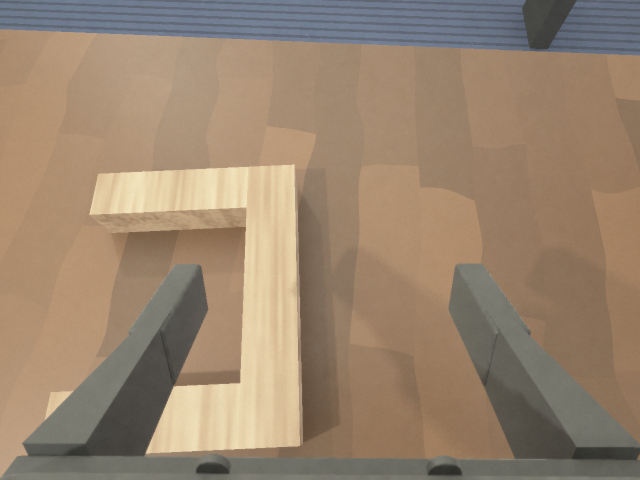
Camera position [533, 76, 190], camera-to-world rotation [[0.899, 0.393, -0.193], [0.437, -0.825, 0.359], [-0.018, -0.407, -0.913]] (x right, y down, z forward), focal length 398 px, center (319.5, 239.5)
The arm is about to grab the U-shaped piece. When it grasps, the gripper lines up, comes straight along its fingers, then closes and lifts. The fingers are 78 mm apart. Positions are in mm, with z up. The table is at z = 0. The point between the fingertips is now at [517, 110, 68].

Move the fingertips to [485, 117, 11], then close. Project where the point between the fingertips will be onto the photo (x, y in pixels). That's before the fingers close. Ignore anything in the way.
[273, 282]

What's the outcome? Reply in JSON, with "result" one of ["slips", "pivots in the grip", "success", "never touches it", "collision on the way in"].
{"result": "success"}

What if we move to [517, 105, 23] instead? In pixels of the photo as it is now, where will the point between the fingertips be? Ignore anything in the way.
[322, 330]

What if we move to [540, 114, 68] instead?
[403, 308]
